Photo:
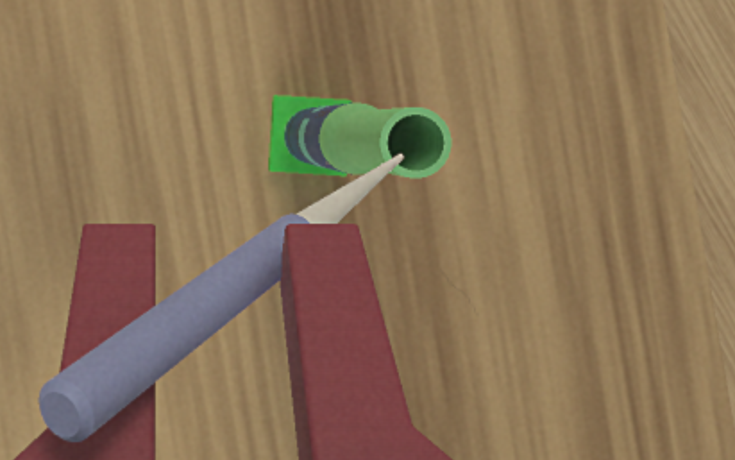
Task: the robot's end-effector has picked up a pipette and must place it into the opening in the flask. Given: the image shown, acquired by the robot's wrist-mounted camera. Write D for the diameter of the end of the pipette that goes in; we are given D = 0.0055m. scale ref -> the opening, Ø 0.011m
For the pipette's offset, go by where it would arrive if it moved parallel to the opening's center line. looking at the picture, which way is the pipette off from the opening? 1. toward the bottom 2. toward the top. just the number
1
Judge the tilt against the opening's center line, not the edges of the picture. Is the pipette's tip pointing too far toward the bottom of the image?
No
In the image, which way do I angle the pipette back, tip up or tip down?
Tip down
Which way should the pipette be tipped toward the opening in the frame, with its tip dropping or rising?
dropping
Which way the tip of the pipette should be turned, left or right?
It should be turned to the left.
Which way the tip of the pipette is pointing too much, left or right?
It points too much to the right.
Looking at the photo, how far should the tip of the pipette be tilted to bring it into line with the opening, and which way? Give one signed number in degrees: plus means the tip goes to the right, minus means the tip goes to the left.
-31°
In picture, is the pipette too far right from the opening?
No
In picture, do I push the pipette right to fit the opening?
Yes
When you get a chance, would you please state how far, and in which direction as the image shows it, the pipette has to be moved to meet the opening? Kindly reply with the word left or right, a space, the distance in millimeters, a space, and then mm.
right 5.8 mm
